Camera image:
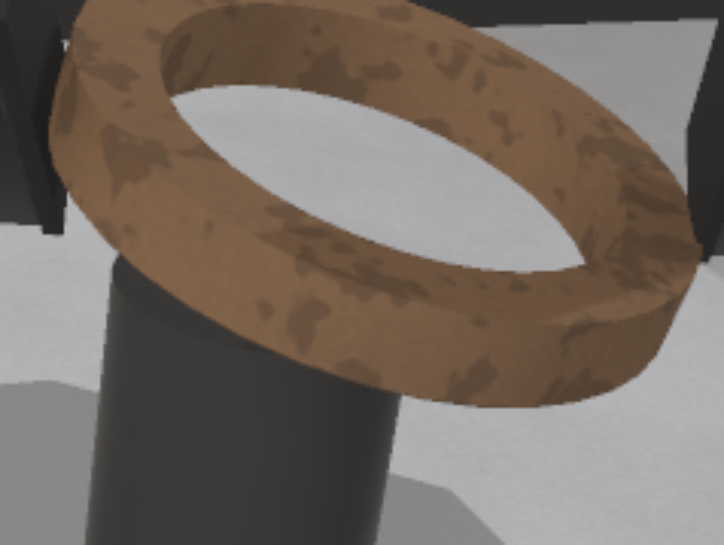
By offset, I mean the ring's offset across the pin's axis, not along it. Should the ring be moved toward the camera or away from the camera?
toward the camera

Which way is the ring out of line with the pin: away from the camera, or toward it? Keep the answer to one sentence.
It is out of line away from the camera.

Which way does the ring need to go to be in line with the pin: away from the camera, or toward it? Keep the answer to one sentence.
It needs to go toward the camera.

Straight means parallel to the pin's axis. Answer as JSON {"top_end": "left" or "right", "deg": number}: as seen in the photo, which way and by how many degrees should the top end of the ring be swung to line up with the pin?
{"top_end": "left", "deg": 10}

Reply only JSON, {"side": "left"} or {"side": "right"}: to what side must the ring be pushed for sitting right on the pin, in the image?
{"side": "left"}

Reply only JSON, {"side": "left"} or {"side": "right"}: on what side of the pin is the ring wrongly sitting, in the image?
{"side": "right"}

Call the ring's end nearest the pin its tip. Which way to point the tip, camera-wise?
Toward the camera.

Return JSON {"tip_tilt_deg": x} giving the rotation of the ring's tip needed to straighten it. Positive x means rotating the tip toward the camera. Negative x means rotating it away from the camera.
{"tip_tilt_deg": 6}

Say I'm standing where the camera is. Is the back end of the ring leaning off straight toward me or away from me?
Toward
